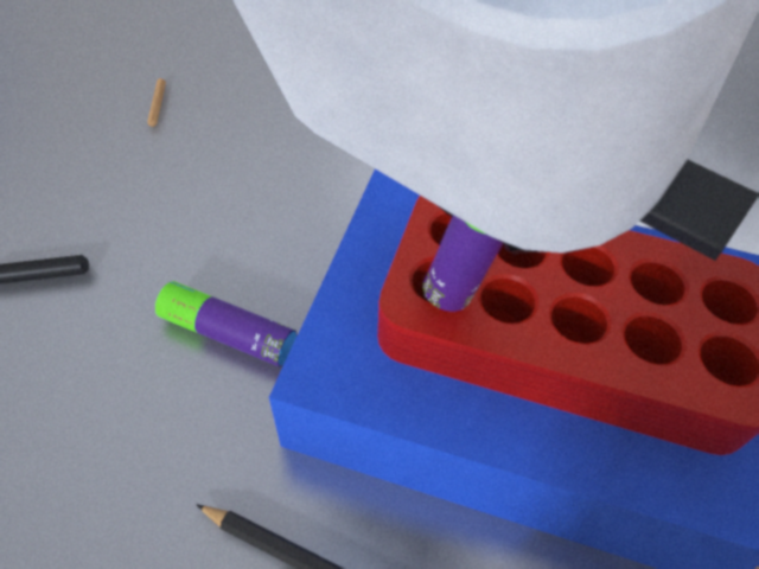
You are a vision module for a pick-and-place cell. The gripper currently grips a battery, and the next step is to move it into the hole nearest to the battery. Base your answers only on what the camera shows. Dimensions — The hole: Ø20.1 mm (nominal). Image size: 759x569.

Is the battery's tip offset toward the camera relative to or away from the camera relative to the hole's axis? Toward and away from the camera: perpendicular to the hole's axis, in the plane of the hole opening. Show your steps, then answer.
Tip at (447, 290), hole at (439, 279)
Gap along the axis ≈ 1.5 mm
Pushed straight in, it lands at (447, 293)
Its miss has a component of 11.6 px toward the camera
Scale that way ≈ 2.17 px/mm
Offset = 11.6 / 2.17 = 5.3 mm
Final answer: toward
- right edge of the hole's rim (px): (465, 284)
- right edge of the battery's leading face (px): (471, 297)
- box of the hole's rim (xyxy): [412, 258, 465, 301]
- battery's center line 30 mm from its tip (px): (473, 239)
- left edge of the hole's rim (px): (412, 274)
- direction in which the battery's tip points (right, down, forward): [-0.20, 0.57, 0.80]
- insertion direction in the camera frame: [-0.03, 0.59, 0.81]
